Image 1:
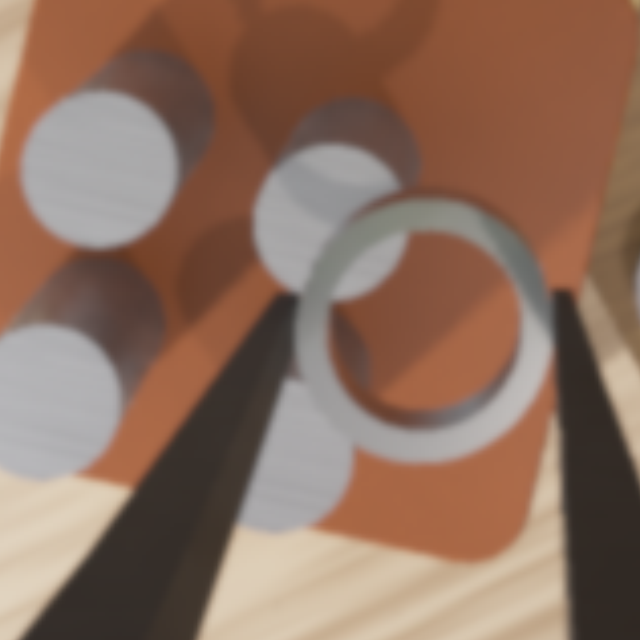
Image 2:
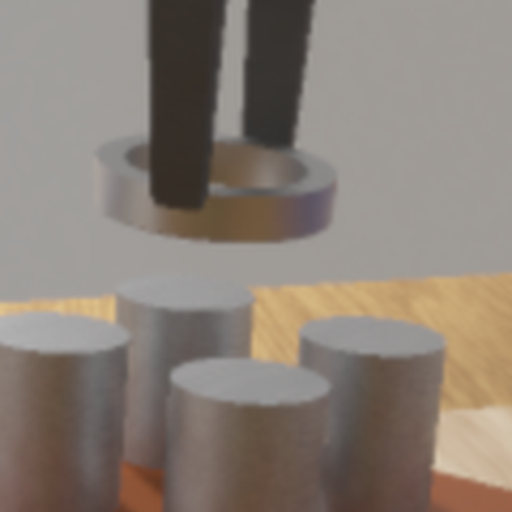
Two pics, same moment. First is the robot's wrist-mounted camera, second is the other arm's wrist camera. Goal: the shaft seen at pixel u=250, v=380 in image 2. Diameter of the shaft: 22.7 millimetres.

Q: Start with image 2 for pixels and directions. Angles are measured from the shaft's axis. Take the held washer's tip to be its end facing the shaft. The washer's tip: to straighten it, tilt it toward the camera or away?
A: Toward, by 3°.
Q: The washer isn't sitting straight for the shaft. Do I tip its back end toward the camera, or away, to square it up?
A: Away
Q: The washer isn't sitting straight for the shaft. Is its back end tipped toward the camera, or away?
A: Toward
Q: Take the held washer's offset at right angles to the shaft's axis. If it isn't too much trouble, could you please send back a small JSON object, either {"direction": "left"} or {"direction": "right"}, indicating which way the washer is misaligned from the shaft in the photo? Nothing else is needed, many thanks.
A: {"direction": "left"}
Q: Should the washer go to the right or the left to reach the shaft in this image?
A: The right
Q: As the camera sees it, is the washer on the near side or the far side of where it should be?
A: the near side
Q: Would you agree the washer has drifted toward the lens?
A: Yes
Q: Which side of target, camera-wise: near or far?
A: Near.
